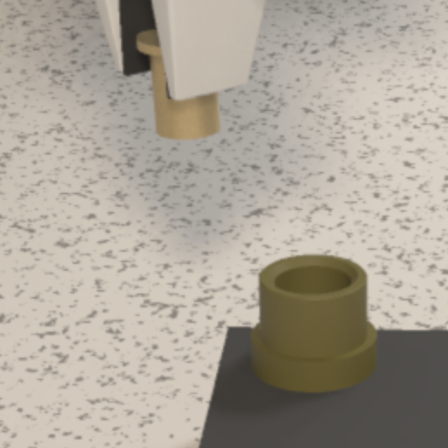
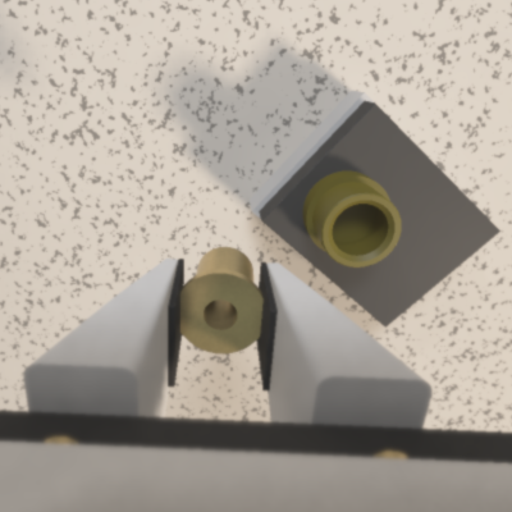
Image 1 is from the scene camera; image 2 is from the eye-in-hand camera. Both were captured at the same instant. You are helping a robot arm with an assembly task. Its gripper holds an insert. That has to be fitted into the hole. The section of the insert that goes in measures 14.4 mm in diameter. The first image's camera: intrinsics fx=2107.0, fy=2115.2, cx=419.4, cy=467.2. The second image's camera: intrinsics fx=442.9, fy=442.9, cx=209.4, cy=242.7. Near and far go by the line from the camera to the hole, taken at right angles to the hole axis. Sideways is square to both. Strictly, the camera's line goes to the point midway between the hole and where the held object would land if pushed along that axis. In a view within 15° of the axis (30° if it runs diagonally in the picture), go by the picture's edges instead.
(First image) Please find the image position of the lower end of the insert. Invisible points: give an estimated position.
(188, 129)
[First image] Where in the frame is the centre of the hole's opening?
(312, 275)
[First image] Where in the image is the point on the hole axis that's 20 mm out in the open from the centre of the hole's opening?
(311, 187)
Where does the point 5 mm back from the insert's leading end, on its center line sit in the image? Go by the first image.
(186, 107)
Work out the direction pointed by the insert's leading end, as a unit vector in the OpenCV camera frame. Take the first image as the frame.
[0.02, 0.90, 0.45]
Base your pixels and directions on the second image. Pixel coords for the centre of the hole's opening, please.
(361, 231)
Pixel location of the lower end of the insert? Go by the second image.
(225, 272)
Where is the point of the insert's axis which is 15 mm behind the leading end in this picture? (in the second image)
(222, 301)
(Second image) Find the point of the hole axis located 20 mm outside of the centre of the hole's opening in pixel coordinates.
(384, 258)
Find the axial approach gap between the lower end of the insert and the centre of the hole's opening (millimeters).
21.9
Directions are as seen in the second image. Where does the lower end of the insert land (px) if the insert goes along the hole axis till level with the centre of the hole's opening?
(224, 241)
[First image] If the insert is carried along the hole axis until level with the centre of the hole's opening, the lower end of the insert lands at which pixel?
(193, 222)
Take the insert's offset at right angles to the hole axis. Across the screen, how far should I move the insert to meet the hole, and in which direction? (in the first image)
25.9 mm to the right
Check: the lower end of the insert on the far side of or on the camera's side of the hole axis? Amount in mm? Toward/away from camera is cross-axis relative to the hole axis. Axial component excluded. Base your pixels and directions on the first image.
31.2 mm to the far side
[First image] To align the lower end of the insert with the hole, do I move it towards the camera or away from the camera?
towards
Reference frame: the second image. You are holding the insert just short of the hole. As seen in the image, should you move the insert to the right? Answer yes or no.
Yes
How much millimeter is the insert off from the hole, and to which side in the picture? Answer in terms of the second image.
38.1 mm to the left
